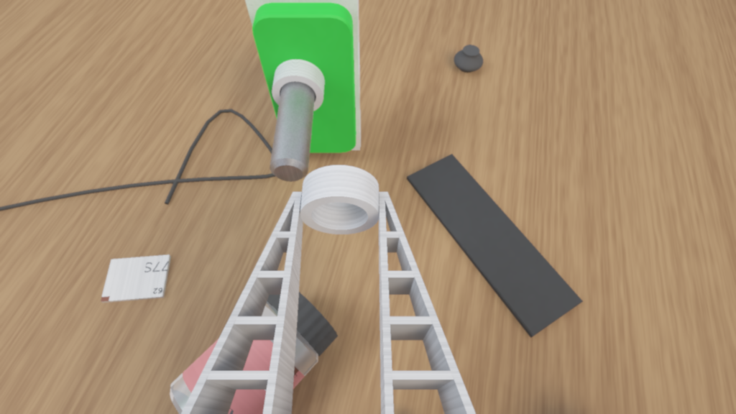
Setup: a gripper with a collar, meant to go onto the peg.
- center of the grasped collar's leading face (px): (340, 187)
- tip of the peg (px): (288, 173)
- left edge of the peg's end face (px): (274, 172)
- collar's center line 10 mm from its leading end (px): (339, 213)
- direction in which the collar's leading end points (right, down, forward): [0.00, -0.87, 0.50]
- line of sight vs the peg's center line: 56 degrees

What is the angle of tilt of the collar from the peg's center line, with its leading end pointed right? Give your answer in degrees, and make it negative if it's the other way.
0

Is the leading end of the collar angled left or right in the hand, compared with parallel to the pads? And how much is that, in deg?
0 degrees

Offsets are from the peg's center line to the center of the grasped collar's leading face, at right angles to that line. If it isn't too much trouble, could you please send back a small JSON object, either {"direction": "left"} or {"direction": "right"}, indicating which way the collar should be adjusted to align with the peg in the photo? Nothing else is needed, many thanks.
{"direction": "left"}

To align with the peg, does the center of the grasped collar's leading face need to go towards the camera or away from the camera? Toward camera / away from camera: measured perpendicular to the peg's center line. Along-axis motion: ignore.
away

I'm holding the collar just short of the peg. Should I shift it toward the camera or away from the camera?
I should shift it away from the camera.
